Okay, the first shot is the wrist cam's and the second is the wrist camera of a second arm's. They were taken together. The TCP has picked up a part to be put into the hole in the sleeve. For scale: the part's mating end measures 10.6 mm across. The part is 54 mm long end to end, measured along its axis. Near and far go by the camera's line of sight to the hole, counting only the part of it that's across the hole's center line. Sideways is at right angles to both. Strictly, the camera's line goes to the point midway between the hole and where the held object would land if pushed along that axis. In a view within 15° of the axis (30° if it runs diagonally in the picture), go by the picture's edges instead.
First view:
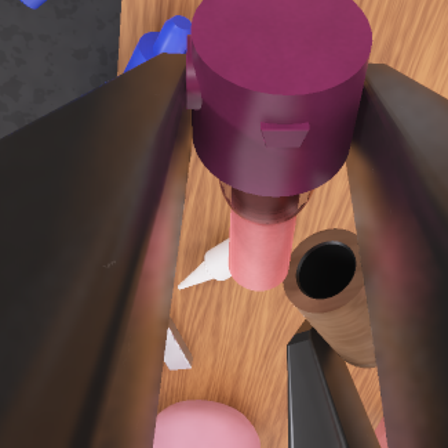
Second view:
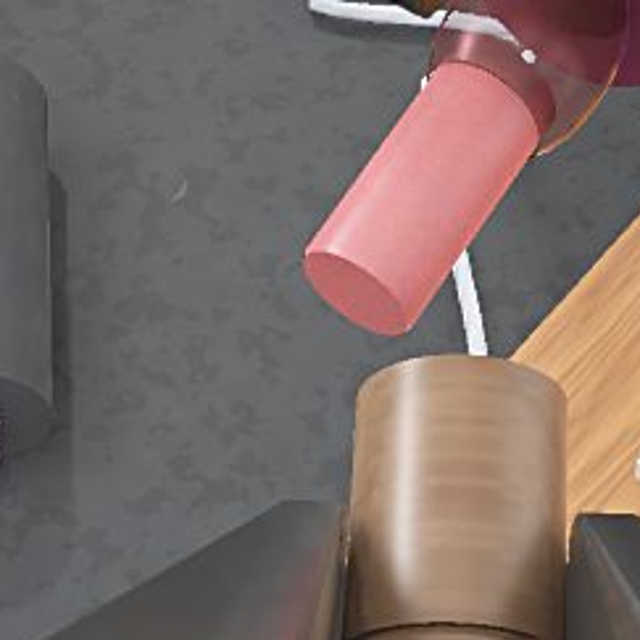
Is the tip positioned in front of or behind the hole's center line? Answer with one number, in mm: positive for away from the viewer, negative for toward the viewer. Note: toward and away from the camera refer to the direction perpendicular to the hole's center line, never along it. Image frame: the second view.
-1
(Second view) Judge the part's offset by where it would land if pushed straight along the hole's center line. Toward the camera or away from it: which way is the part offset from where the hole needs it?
Toward
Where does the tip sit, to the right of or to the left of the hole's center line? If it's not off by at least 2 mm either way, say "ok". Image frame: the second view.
left
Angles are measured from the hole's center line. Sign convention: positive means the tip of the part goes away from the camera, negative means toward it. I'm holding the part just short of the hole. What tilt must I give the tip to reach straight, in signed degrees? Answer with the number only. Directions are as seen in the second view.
-3
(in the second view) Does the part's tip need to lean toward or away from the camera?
It needs to lean toward the camera.
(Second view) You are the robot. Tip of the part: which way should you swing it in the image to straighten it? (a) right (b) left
a
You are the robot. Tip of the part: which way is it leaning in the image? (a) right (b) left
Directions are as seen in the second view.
b
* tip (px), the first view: (258, 265)
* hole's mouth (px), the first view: (325, 269)
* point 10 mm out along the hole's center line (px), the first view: (302, 240)
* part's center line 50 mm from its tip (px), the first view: (279, 55)
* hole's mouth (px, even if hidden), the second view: (462, 405)
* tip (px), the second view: (355, 294)
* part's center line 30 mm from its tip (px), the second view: (542, 29)
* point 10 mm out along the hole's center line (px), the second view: (465, 296)
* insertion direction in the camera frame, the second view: [-0.05, 0.95, -0.32]
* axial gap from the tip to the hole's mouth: 9 mm
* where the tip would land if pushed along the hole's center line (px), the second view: (349, 393)
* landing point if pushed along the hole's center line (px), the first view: (280, 289)
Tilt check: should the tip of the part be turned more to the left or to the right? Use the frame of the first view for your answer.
right
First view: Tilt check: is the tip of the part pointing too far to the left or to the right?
left
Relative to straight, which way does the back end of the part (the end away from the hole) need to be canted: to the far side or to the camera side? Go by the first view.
Far side
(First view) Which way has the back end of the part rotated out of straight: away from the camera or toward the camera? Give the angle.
Toward the camera, 17°
